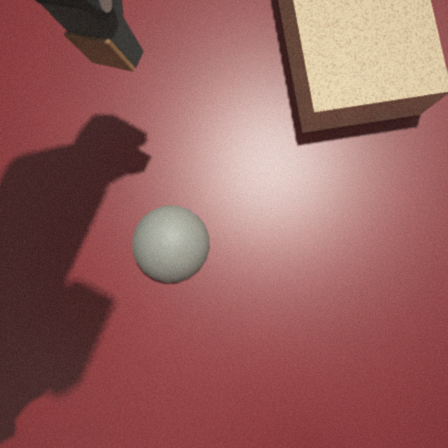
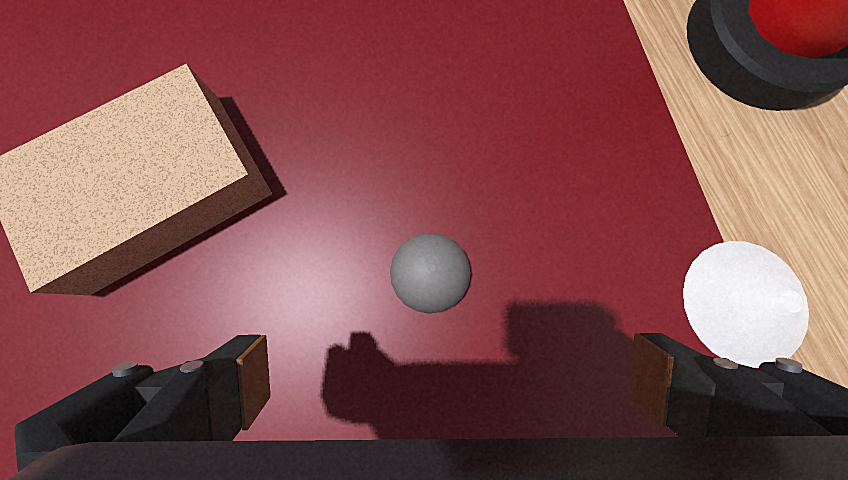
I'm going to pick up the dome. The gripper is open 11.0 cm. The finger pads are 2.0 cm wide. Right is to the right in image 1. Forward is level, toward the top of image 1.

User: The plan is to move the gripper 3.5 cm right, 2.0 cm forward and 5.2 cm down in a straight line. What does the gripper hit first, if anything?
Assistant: Nothing
